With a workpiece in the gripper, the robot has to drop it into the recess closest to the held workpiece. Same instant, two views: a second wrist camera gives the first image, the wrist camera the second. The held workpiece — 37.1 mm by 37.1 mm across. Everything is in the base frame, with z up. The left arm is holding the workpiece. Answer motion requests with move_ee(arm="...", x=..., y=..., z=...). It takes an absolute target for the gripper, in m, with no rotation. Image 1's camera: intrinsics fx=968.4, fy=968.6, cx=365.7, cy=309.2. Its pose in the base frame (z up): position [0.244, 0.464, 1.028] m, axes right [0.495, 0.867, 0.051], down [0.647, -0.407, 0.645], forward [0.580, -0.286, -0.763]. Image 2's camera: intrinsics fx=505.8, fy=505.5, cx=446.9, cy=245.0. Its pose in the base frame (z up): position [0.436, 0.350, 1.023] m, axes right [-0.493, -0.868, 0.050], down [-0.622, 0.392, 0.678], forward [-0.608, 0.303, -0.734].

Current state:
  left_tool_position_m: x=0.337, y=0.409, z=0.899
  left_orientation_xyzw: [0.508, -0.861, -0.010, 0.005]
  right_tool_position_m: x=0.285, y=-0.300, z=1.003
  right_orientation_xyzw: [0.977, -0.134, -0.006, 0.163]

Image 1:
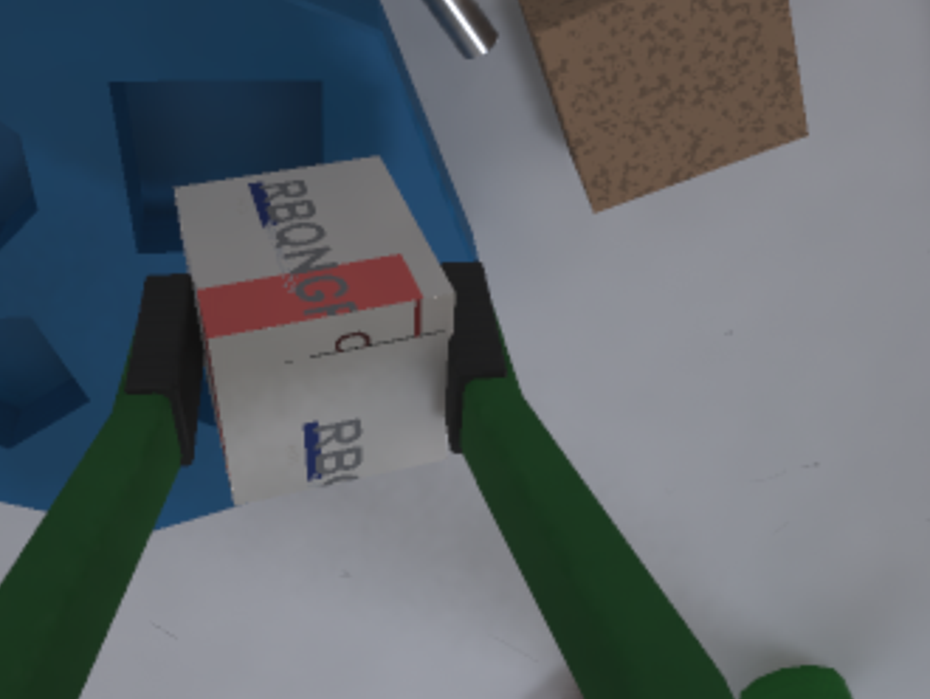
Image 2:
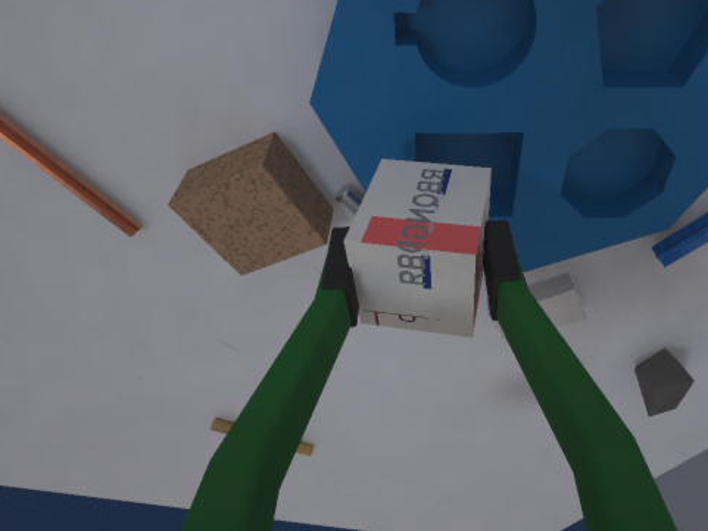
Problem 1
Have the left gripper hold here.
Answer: move_ee(arm="left", x=0.337, y=0.409, z=0.899)
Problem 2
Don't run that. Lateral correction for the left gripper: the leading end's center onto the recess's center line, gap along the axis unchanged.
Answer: move_ee(arm="left", x=0.327, y=0.400, z=0.899)
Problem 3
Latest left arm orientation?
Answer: [0.508, -0.861, -0.010, 0.005]
